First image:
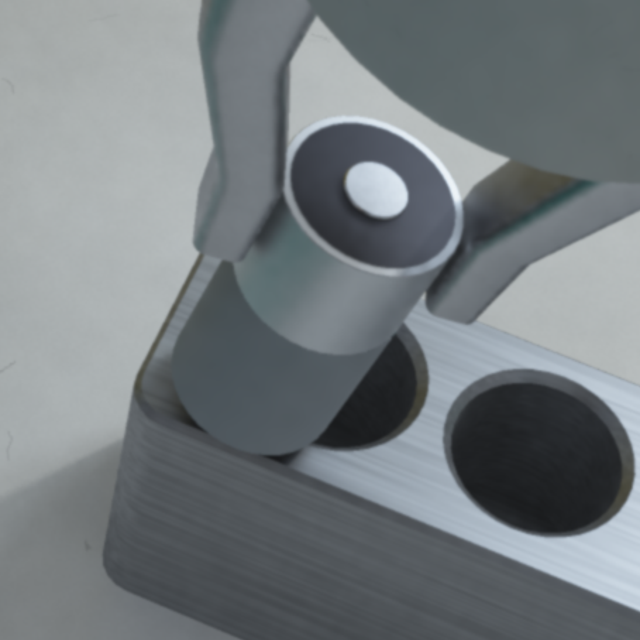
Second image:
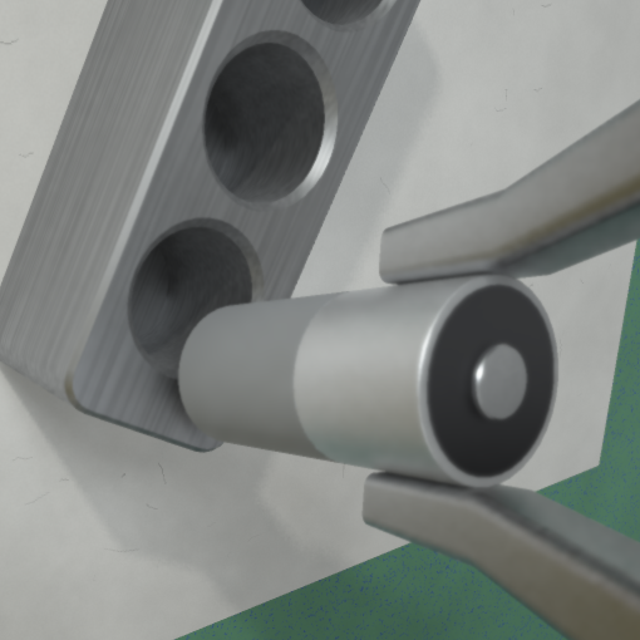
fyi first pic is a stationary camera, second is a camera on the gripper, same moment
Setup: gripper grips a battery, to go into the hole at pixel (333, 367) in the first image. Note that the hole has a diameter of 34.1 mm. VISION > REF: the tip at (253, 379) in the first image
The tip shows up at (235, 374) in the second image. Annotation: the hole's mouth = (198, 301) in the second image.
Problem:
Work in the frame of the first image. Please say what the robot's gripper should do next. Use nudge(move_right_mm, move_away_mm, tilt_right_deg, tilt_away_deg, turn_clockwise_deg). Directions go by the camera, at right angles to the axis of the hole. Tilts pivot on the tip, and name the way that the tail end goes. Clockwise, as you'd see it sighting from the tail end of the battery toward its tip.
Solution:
nudge(14.2, 12.2, -11, -1, 0)
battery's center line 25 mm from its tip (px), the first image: (299, 309)
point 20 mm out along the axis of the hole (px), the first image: (352, 308)
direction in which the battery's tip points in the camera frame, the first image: [-0.32, 0.54, 0.78]
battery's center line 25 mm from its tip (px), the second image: (315, 377)
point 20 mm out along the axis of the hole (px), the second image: (253, 311)
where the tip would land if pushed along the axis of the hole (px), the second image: (220, 369)
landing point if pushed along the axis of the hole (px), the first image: (248, 396)
